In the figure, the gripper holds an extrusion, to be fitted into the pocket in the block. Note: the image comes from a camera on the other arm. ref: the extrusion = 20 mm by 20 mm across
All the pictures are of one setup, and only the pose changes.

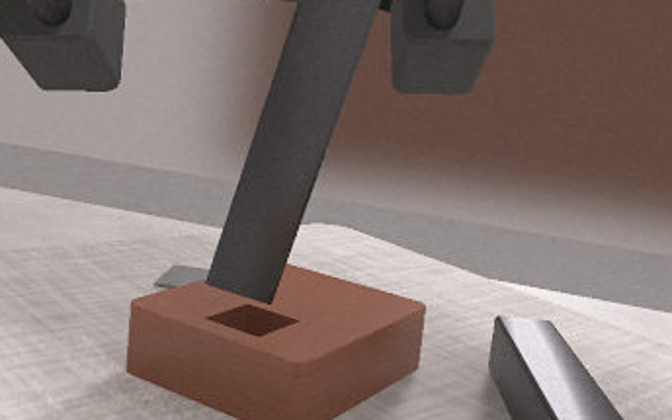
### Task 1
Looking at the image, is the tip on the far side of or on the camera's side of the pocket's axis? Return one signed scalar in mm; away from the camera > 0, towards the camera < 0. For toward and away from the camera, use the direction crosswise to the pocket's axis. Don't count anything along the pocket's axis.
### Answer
-3
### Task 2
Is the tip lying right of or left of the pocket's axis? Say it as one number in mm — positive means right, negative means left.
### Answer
-4
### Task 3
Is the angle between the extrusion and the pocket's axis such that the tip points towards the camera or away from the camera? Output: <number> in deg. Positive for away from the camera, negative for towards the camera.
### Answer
10
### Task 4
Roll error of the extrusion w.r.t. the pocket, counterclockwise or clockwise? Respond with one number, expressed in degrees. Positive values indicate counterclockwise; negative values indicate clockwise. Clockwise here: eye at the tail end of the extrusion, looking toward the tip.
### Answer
34

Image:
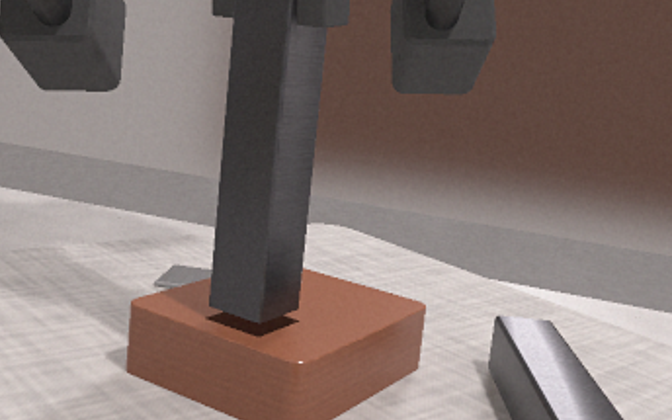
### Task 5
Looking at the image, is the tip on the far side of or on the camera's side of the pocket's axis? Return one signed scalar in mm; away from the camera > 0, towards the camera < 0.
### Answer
0
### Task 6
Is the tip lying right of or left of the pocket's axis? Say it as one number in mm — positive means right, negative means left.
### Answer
0
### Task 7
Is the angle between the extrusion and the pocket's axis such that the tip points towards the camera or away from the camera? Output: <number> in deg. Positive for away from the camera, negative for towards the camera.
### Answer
0
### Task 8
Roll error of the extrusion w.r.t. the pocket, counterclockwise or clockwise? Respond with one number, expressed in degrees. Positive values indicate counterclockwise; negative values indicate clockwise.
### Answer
0

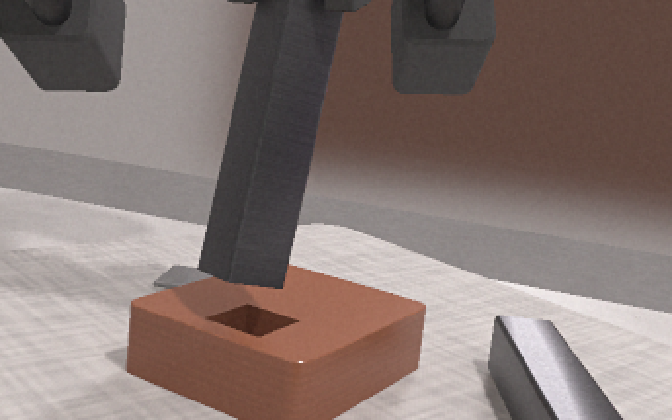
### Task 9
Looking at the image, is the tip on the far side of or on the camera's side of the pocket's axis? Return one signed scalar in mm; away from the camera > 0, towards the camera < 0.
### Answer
2
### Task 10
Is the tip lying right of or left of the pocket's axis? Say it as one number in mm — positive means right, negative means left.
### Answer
-5
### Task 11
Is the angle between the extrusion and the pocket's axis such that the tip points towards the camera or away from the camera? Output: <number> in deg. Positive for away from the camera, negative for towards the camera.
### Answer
-10
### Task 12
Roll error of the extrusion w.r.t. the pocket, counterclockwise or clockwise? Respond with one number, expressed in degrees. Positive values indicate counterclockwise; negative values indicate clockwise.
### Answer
-23

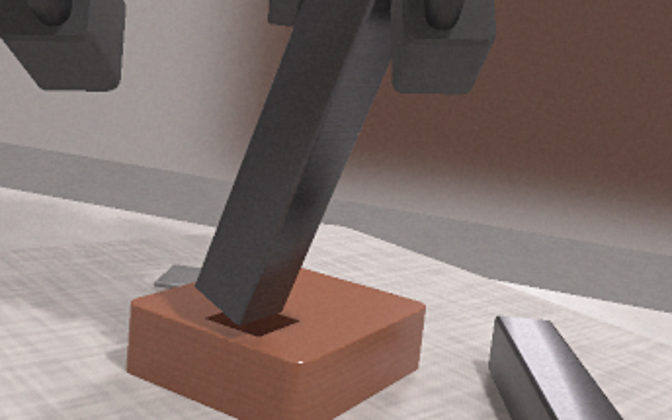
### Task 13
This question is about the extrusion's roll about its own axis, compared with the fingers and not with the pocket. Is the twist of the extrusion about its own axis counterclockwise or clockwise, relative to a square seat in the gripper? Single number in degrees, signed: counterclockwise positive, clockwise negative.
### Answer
-8
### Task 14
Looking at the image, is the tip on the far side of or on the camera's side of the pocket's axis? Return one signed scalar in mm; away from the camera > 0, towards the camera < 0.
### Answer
-5
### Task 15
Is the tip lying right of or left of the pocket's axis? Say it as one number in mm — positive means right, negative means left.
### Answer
-5
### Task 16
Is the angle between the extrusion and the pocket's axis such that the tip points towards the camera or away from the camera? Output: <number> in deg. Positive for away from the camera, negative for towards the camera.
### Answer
14
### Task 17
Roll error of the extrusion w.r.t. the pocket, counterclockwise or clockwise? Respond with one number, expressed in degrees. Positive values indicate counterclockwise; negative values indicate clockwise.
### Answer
-3

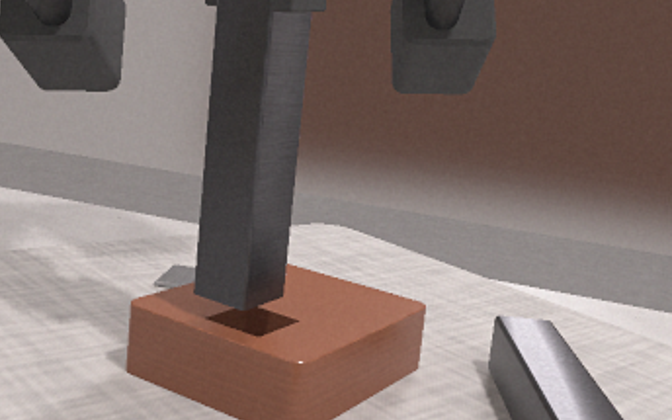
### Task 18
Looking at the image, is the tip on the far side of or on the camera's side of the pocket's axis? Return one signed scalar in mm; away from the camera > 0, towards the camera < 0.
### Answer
2
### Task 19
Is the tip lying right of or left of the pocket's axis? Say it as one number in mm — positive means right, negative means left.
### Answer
-5
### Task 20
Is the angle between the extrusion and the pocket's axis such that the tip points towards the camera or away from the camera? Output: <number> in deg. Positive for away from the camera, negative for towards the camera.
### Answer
1
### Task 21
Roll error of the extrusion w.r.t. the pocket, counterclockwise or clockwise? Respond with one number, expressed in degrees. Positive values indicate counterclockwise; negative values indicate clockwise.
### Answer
0

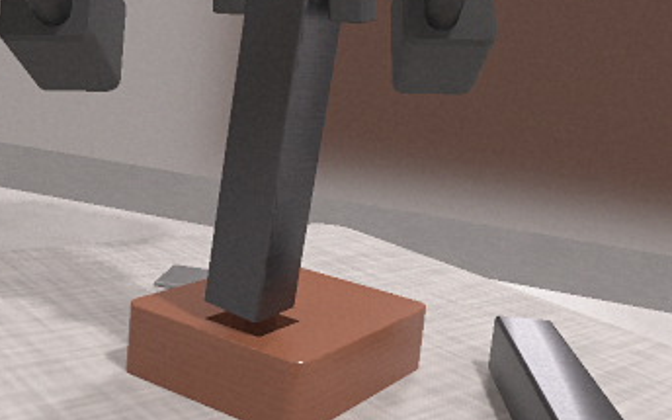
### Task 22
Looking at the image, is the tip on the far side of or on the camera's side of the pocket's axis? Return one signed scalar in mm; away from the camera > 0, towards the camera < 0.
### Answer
-2
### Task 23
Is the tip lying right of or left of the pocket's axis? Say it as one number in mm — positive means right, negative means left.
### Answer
-1
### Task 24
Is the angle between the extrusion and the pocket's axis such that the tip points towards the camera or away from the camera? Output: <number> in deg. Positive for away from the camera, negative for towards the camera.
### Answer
4
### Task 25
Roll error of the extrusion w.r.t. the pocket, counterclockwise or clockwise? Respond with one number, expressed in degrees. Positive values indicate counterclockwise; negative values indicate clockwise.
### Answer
1

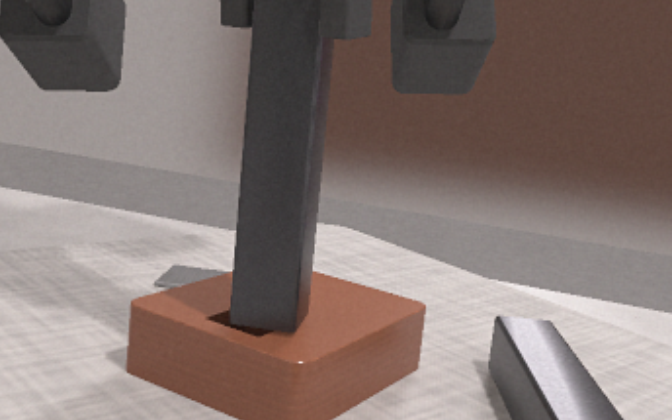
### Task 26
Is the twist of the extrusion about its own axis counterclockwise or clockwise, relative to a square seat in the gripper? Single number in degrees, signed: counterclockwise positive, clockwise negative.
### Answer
23
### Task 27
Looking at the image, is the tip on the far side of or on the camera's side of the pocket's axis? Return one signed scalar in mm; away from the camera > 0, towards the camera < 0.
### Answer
-1
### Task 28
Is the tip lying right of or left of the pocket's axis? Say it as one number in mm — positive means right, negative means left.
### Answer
5
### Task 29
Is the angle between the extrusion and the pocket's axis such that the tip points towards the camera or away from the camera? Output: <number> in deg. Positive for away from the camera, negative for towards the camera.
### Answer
1
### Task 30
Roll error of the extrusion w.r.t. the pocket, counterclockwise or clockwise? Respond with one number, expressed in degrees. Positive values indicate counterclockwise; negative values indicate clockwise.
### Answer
23
